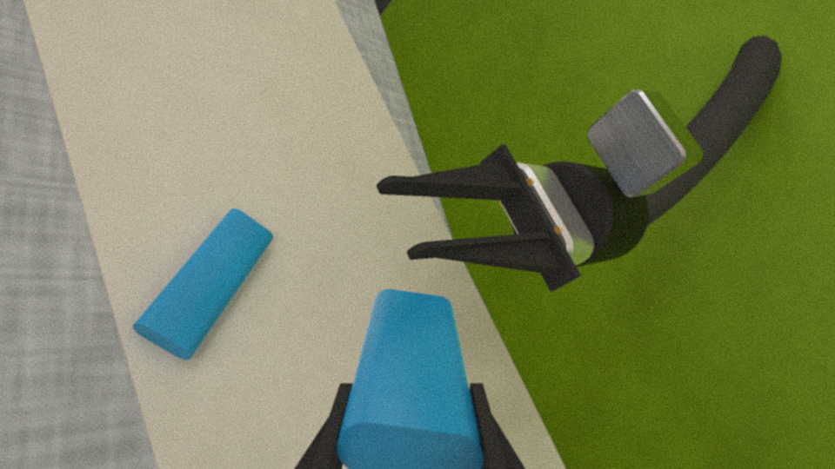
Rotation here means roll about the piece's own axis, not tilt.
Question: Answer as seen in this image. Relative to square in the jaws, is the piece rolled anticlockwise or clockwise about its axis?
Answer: clockwise
